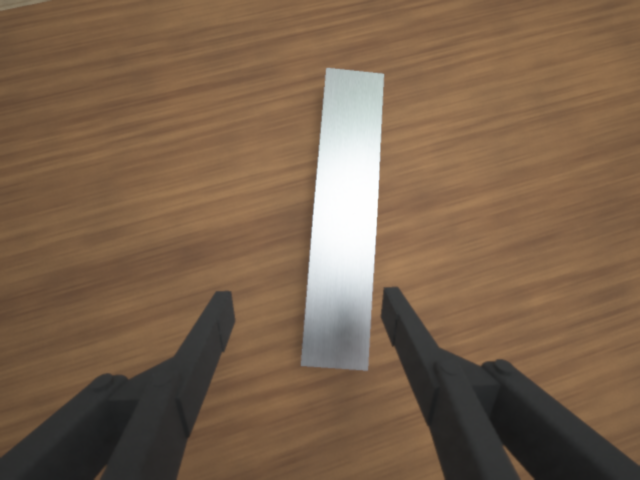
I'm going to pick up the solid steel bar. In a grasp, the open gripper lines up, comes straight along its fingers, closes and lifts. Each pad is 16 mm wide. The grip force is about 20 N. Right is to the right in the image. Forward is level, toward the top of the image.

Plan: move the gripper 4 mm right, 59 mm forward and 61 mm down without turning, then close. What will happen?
A finger hits the solid steel bar on the way in.
